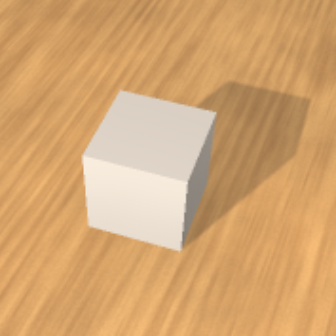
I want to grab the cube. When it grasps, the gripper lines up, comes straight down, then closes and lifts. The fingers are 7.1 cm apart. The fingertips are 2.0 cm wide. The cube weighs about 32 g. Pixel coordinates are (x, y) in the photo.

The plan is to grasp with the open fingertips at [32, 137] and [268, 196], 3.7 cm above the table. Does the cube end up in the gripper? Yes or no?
No
